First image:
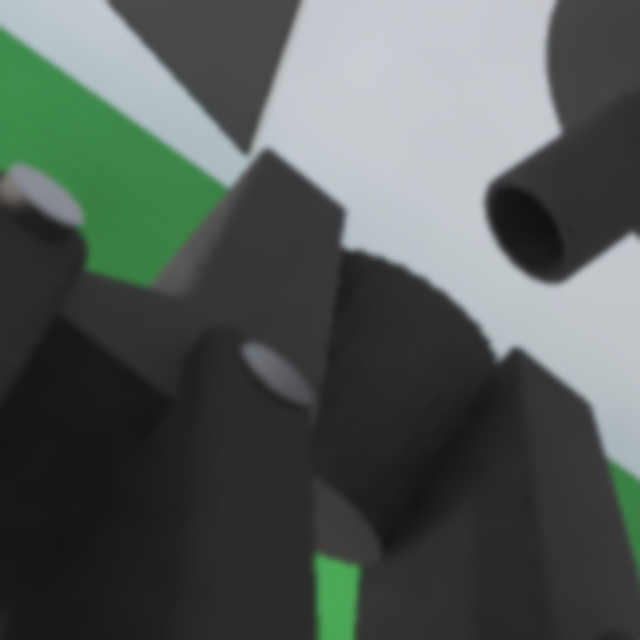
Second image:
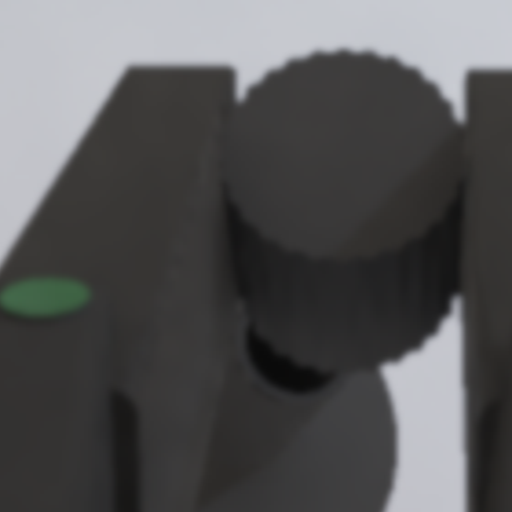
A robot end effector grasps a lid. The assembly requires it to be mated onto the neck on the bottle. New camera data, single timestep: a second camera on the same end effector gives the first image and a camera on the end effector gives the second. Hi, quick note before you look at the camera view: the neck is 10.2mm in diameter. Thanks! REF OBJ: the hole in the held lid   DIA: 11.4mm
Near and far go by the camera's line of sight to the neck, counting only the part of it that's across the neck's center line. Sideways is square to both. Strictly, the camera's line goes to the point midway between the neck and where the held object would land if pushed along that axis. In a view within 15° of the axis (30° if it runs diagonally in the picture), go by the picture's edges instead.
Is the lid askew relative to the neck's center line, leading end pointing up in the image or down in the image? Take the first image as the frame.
up
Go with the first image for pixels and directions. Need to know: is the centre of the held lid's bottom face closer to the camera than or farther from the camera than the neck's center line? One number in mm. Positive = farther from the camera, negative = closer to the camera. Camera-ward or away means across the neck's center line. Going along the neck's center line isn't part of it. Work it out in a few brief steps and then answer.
The first image: leading end at (402, 317), neck at (527, 231)
The second image: leading end at (349, 271), neck at (294, 344)
Let g be the gap along the axis, d the offset away from the first image's camera, and s the offset downward in the first image
s ≈ 0.0 mm
In the first image it looks 11.7 mm out along the axis: 0.83 g + 0.56 d = 11.7
In the second image it looks -0.4 mm across the axis (right is positive): -0.59 d - 0.81 s = -0.4
Solving: g = 13.6 mm, d = 0.7 mm
Answer: 0.7
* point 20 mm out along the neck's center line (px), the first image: (346, 357)
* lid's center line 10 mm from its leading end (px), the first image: (336, 419)
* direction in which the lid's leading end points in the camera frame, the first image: [0.52, -0.75, 0.41]
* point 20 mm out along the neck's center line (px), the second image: (377, 245)
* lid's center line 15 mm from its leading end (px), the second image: (343, 169)
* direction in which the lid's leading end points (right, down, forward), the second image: [0.04, 0.55, 0.84]
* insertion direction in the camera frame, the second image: [-0.30, 0.46, 0.83]
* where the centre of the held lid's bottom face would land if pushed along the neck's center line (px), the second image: (294, 336)
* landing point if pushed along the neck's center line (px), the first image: (523, 234)
